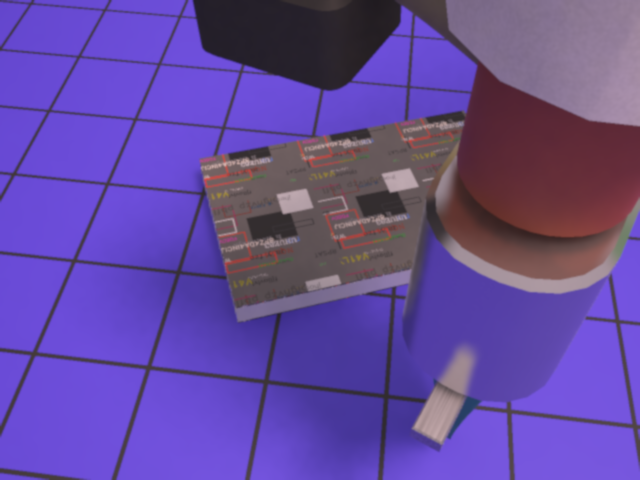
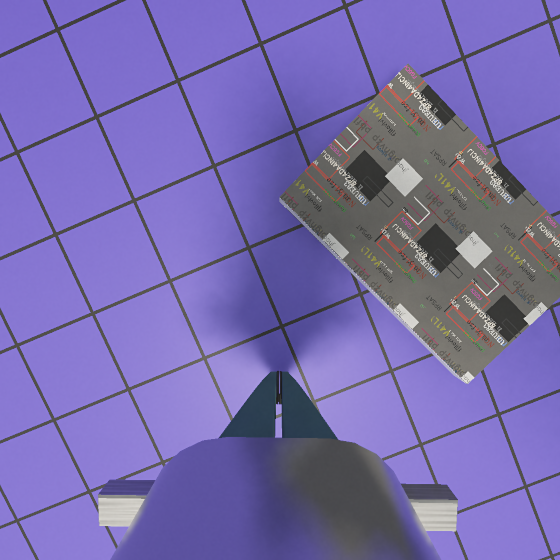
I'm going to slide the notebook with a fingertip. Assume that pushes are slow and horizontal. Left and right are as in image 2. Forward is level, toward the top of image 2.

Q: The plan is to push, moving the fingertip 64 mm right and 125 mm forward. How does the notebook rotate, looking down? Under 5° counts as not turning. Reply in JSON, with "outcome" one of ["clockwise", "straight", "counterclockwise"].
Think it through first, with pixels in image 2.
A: The push goes from (279, 375) to (394, 156).
In image 2, it goes mostly up.
The center of mass is at (432, 231).
The push's line passes left of the center of mass.
Pushing up, left of the center of mass, turns it clockwise.
Answer: {"outcome": "clockwise"}
